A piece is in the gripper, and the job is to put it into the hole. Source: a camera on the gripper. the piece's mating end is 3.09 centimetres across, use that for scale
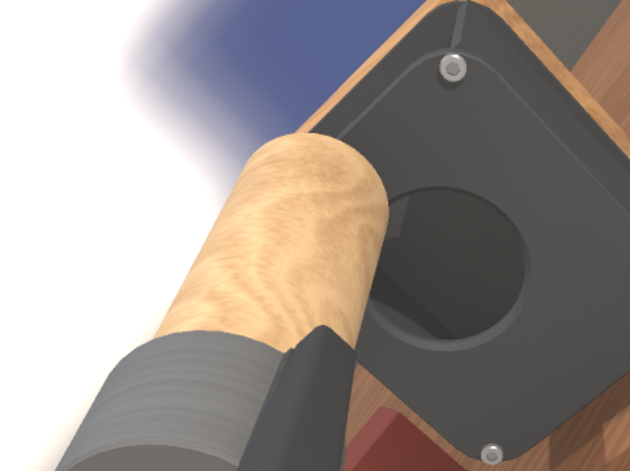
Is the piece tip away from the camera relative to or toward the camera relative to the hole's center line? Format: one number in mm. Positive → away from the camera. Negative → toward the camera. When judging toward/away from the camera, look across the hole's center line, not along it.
-7.0
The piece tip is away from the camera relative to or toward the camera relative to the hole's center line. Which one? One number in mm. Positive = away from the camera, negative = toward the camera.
-7.0
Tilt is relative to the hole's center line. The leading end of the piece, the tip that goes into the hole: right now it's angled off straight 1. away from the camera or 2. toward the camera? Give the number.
2
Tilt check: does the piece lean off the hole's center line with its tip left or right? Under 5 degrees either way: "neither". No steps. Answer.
neither
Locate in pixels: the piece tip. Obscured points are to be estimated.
(313, 206)
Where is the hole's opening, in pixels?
(442, 271)
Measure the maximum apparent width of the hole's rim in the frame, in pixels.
167 px
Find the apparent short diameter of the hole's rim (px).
151 px
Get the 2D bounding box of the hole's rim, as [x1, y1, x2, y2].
[359, 192, 524, 345]
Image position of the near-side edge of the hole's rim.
(464, 196)
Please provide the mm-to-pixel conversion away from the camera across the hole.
4.3
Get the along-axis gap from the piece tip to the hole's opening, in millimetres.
2.3 mm
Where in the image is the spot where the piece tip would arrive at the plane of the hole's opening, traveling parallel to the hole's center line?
(314, 201)
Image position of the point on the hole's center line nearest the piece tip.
(441, 276)
